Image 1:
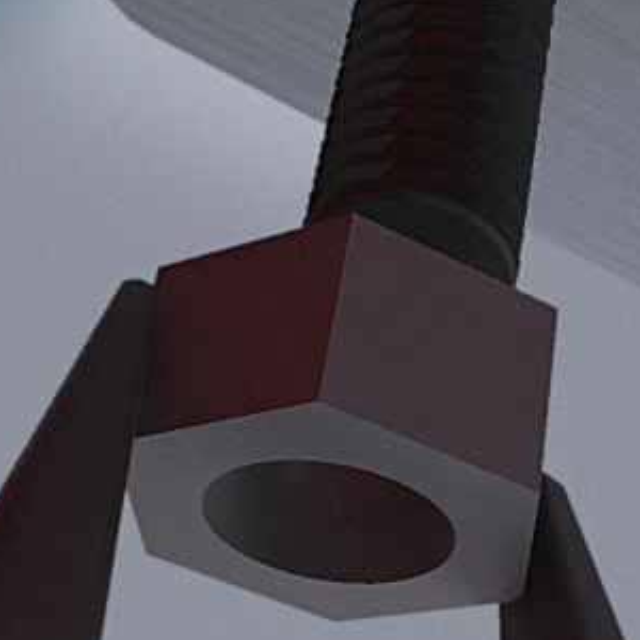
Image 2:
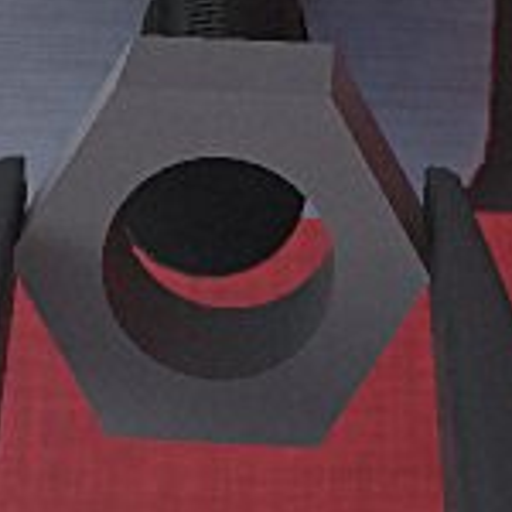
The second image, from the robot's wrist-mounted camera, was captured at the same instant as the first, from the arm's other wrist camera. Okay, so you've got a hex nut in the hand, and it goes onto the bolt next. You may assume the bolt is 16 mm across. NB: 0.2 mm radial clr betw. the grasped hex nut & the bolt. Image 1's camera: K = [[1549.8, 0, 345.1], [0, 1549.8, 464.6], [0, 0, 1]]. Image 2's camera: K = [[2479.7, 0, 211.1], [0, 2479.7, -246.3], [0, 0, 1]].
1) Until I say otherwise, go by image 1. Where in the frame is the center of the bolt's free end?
[406, 270]

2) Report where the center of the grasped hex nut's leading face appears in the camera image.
[358, 349]

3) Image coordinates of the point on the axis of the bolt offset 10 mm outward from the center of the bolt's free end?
[384, 387]

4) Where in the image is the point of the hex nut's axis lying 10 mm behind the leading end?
[336, 477]

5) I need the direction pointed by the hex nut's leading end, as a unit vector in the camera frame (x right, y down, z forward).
[0.15, -0.86, 0.49]

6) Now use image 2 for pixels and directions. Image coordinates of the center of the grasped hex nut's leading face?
[229, 204]

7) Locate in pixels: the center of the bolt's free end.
[208, 187]

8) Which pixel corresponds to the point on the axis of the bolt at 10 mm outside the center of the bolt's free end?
[203, 234]

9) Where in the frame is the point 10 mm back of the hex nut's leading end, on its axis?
[221, 251]

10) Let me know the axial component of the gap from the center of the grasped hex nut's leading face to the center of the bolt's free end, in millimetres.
7

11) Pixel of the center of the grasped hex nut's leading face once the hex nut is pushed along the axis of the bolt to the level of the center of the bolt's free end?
[232, 172]

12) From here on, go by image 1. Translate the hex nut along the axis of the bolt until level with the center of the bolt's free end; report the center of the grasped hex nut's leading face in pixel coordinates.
[374, 268]

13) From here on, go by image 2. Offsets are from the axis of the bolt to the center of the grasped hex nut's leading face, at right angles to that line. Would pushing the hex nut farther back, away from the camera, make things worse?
No

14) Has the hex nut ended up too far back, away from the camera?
No

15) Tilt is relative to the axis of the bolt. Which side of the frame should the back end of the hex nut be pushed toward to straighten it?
Right

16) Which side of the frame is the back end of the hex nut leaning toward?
Left

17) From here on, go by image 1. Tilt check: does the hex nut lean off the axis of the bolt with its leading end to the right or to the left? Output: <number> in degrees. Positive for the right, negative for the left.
-1

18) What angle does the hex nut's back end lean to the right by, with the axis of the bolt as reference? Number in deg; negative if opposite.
+1
